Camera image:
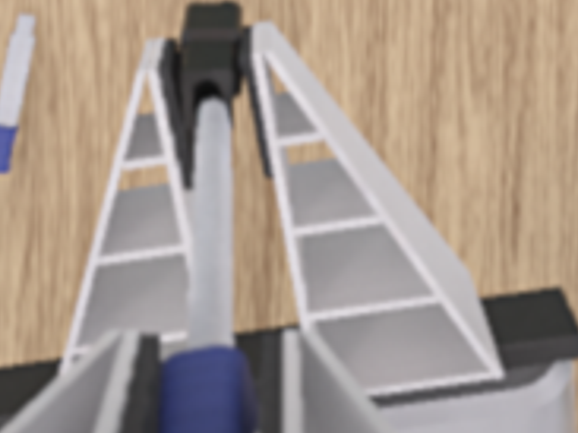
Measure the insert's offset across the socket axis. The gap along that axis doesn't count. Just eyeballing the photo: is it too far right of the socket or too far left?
It's too far right.

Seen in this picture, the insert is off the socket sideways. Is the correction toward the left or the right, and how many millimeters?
Toward the left, 1.6 mm

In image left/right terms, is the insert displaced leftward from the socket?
No

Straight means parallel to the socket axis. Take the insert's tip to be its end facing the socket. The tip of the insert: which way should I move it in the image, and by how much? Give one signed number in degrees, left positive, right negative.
-2°

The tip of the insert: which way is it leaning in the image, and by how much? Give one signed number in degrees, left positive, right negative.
2°

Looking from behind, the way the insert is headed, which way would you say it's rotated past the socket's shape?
Counterclockwise.

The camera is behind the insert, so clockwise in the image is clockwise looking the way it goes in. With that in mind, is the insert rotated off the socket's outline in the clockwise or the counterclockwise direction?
It's rotated off in the counterclockwise direction.

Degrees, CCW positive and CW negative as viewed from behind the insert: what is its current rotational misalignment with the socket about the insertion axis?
10°

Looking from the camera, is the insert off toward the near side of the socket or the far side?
Far side

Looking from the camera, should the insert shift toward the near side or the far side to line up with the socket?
Near side

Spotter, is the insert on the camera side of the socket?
No
